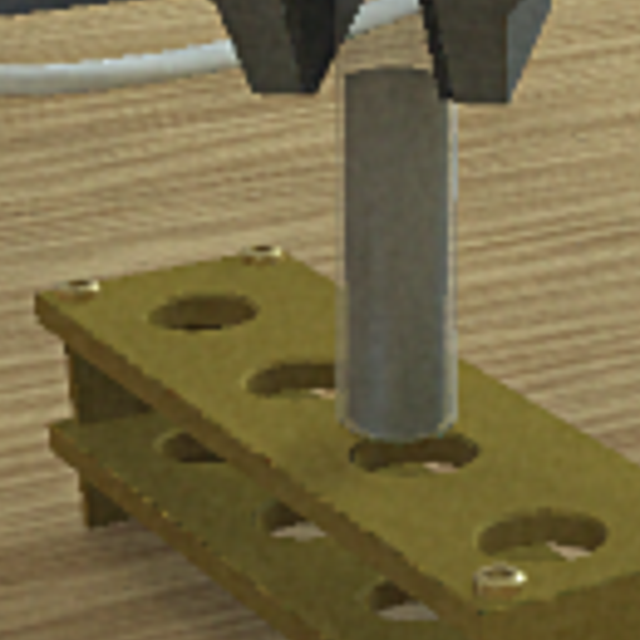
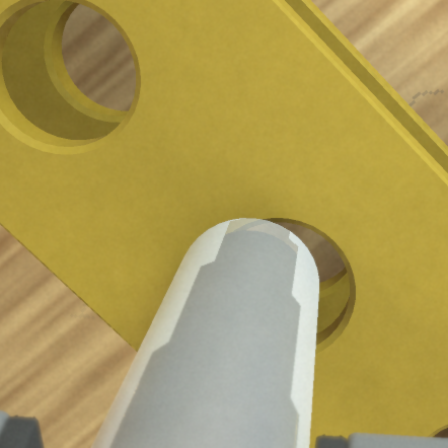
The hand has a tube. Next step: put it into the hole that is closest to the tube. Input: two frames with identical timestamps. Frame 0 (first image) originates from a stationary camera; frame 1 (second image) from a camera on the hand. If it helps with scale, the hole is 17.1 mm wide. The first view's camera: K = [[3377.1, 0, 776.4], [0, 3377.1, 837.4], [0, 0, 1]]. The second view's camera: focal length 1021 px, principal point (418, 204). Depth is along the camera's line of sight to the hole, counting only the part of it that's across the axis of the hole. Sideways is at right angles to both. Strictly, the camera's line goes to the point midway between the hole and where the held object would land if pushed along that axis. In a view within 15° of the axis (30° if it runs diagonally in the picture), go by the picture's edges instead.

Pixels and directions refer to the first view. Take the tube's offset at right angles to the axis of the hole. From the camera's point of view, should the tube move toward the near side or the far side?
Toward the near side.
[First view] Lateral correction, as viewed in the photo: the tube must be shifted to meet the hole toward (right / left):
Right
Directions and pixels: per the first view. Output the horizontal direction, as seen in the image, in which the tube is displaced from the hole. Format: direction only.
left
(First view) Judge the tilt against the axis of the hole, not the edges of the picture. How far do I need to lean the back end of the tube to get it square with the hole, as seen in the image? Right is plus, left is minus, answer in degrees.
-3°
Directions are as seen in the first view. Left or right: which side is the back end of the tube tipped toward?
Right
